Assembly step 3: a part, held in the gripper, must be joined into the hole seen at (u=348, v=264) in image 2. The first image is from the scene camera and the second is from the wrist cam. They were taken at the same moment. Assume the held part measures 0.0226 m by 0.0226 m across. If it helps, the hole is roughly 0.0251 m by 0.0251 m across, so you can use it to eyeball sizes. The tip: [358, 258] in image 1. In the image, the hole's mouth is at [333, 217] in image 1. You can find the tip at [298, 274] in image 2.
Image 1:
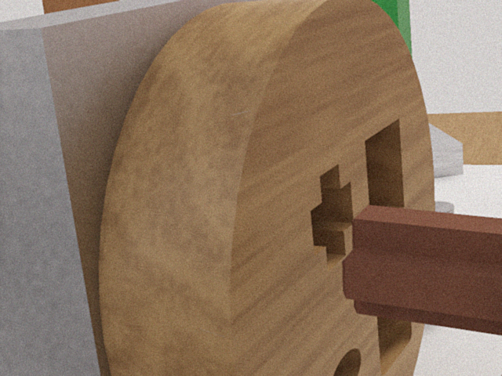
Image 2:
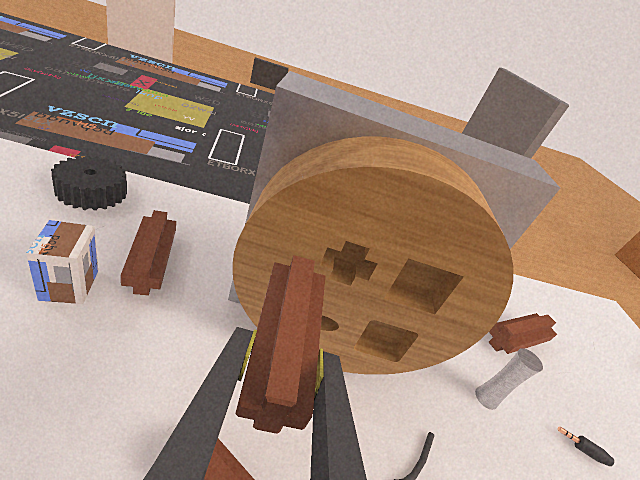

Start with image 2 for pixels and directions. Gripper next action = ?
Swing the part's back end 2.5° to the left and 3.9° nearer to the camera, pivoting on its tip. Move the part 22 mm to the right and 3 mm further from the camera. Then slide it straight in.
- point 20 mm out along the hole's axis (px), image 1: [408, 222]
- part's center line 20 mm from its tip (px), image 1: [447, 269]
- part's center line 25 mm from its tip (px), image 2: [289, 320]
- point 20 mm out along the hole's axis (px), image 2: [346, 293]
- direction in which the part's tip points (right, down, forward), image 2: [0.08, -0.64, 0.76]
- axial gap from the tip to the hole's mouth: 16 mm
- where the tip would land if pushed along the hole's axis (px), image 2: [303, 252]
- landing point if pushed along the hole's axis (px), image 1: [295, 252]
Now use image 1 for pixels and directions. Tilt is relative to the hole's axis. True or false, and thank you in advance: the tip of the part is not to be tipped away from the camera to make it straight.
False
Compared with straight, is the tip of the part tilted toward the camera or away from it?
The tip is tilted 4.2° toward the camera.
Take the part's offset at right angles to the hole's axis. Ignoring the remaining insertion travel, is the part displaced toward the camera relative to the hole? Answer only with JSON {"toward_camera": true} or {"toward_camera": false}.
{"toward_camera": true}
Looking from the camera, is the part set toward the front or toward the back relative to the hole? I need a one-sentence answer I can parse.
It is set toward the front.
